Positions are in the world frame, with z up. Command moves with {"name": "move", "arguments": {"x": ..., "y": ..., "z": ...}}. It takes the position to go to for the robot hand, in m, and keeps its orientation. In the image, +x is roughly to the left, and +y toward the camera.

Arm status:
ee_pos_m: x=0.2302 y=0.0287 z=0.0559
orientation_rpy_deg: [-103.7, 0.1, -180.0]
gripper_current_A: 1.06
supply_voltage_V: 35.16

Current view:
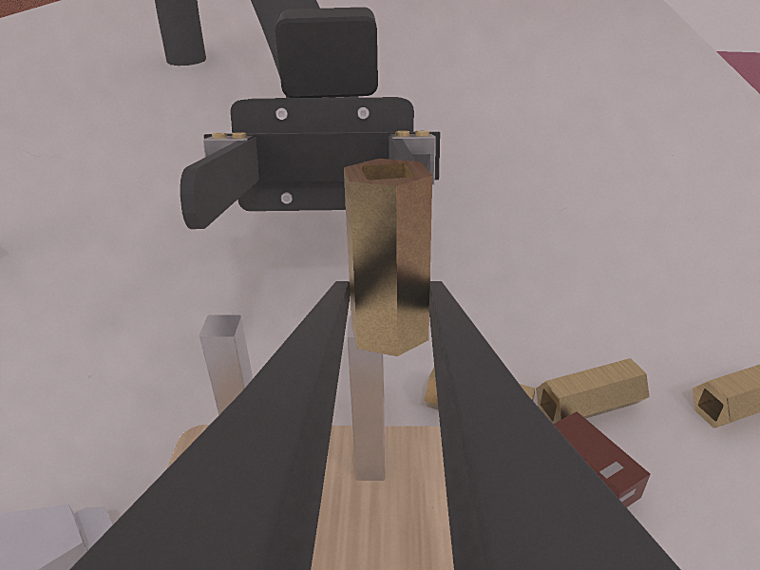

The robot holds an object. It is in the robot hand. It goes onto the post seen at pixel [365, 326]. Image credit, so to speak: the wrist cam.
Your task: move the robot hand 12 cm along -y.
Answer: {"name": "move", "arguments": {"x": 0.2302, "y": -0.0913, "z": 0.0559}}
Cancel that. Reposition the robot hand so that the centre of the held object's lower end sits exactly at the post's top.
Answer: {"name": "move", "arguments": {"x": 0.2368, "y": 0.0148, "z": 0.0471}}
